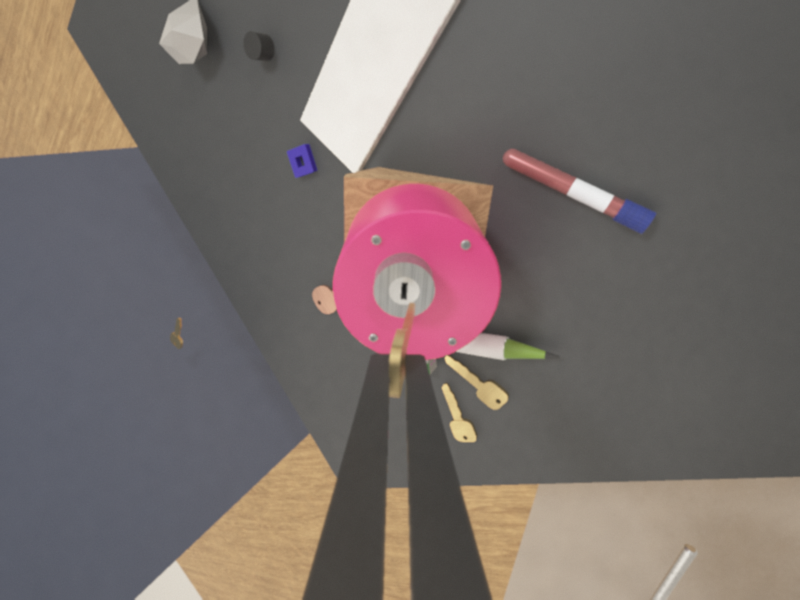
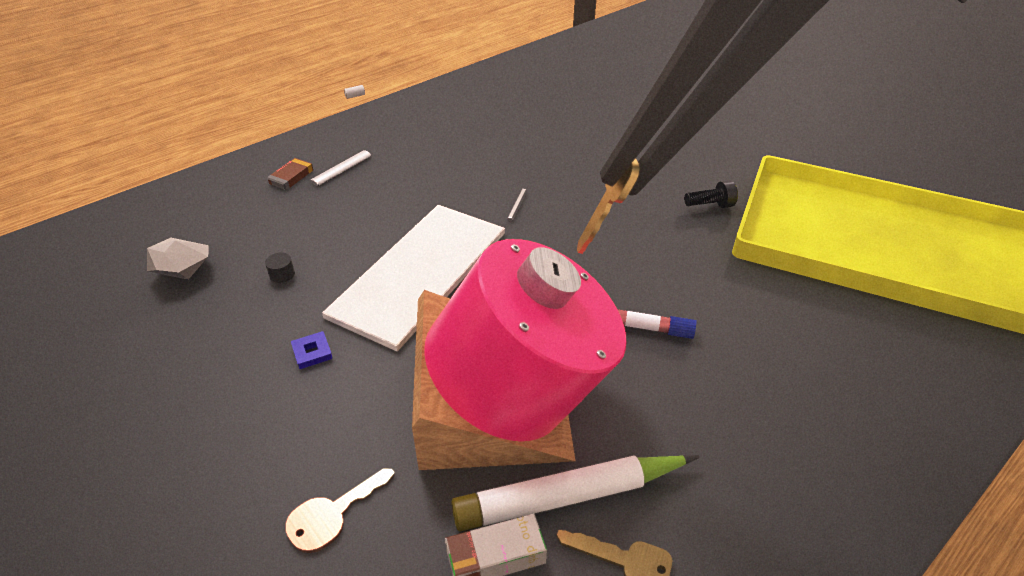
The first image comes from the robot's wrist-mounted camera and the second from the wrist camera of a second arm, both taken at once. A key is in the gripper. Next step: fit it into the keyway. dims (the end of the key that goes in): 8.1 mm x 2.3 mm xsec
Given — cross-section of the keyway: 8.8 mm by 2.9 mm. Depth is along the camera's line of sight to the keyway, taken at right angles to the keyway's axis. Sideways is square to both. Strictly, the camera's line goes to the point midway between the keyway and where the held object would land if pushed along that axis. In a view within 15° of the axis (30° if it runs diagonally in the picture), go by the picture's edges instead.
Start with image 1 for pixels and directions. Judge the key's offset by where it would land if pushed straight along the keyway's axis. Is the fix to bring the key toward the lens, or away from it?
Toward the lens, 1 mm.

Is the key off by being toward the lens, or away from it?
Away from the lens, 1 mm.

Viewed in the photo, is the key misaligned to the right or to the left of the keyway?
Right

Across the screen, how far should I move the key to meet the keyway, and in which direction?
3 mm to the left

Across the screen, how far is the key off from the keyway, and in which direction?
3 mm to the right

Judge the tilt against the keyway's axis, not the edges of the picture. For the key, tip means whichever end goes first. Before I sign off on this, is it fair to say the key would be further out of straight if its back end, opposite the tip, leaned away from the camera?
No

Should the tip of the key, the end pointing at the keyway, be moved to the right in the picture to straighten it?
No

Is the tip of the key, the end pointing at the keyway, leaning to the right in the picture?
Yes

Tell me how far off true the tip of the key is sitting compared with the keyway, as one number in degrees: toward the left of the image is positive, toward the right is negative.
-8°
